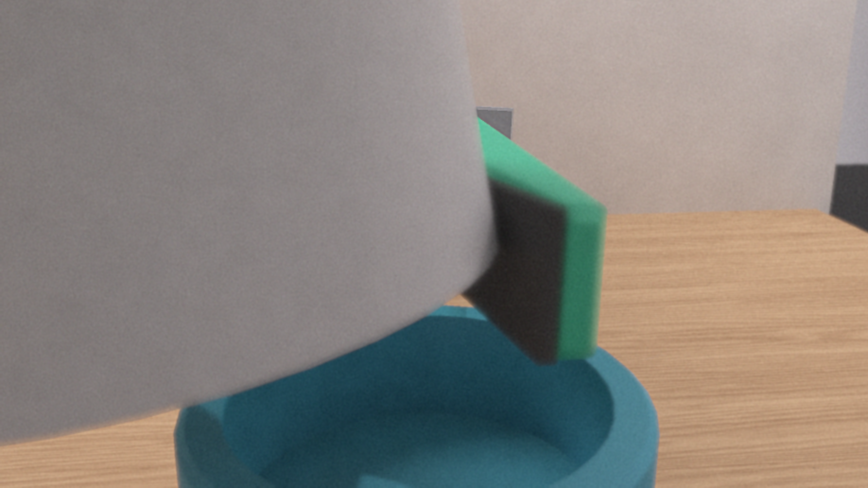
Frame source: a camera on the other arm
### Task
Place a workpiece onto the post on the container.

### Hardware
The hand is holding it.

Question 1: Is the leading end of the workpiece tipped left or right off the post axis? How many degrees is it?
9 degrees right

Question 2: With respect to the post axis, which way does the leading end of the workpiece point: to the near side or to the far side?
near side

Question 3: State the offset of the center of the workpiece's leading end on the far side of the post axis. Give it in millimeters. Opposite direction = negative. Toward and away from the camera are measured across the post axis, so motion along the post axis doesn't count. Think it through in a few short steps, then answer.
Leading end at (179, 295), post at (420, 392)
Gap along the axis ≈ 13.8 mm
Pushed straight on, it lands at (193, 456)
Its miss has a component of 43.3 px to the near side
Scale that way ≈ 6.03 px/mm
Offset = 43.3 / 6.03 = 7.2 mm
Final answer: -7.2
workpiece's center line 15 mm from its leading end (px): (132, 96)
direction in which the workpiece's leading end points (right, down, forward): [0.16, 0.97, 0.19]
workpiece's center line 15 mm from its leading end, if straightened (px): (160, 96)
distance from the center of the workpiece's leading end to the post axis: 20.6 mm
